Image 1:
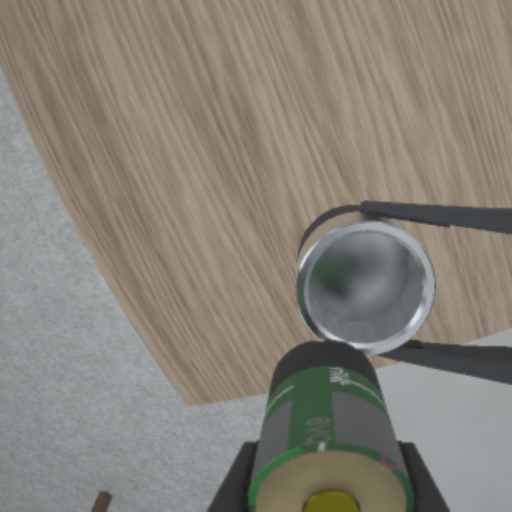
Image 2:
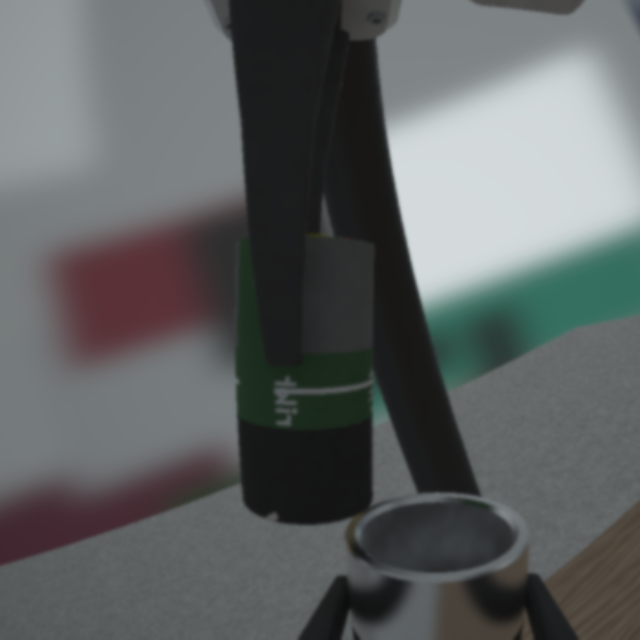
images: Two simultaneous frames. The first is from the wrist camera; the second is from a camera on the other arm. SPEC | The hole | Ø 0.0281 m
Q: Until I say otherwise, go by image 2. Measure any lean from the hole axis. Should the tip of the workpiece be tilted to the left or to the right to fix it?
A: The tip should be tilted to the right.
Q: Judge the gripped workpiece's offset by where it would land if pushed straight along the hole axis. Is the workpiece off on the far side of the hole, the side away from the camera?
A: Yes
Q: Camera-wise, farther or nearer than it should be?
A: Farther
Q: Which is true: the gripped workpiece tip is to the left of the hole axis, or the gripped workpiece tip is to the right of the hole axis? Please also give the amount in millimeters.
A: 24.2 mm left
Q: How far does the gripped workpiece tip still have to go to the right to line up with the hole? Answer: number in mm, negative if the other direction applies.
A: +24.2
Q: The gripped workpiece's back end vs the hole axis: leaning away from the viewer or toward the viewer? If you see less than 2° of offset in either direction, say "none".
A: none
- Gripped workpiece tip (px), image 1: (324, 387)
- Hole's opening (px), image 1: (366, 291)
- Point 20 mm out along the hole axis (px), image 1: (378, 316)
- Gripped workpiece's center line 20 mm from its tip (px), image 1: (326, 424)
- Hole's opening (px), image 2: (436, 529)
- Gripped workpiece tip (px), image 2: (307, 497)
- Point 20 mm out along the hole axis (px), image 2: (436, 428)
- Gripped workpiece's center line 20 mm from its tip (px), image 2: (304, 401)
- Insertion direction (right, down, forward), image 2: [0.02, 1.00, 0.00]
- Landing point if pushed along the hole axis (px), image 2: (309, 511)
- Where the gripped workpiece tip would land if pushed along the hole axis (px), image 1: (324, 381)
